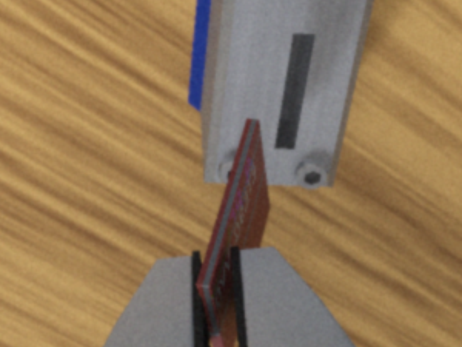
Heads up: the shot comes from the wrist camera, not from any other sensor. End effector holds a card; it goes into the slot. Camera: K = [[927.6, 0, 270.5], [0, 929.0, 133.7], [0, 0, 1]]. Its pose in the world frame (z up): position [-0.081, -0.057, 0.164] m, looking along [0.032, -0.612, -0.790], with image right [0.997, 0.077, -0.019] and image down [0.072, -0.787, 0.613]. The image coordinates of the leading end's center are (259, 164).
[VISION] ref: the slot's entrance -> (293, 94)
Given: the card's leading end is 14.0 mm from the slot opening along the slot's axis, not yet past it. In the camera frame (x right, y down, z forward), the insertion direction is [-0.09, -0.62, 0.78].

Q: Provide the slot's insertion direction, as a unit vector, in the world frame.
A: [-0.11, 0.01, -0.99]
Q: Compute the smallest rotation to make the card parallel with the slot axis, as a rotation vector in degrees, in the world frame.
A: [-13, 16, 1]
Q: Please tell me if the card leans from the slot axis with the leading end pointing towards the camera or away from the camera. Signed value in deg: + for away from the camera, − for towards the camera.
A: -10
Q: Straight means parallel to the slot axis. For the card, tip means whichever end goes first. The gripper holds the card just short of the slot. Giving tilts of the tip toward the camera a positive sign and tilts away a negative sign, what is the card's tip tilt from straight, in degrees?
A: +10°
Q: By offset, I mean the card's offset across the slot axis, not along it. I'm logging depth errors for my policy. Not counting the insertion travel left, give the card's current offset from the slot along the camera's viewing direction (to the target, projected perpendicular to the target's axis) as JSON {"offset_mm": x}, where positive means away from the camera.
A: {"offset_mm": 3}
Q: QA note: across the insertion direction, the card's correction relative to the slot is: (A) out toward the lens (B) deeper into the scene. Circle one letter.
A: A
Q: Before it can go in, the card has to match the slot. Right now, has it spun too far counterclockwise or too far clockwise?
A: counterclockwise
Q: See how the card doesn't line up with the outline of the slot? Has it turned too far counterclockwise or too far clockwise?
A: counterclockwise
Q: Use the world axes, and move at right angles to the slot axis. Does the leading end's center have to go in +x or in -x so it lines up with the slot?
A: +x
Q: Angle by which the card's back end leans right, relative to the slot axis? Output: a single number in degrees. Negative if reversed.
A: -18
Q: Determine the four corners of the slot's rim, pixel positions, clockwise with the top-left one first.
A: (293, 32), (315, 34), (294, 149), (274, 148)
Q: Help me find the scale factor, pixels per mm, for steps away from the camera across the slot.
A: 4.4
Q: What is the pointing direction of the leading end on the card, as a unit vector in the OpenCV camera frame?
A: [0.21, -0.75, 0.63]
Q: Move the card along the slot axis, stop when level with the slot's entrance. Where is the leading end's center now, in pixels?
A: (253, 115)
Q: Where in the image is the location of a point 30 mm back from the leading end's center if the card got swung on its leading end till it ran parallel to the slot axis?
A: (275, 296)
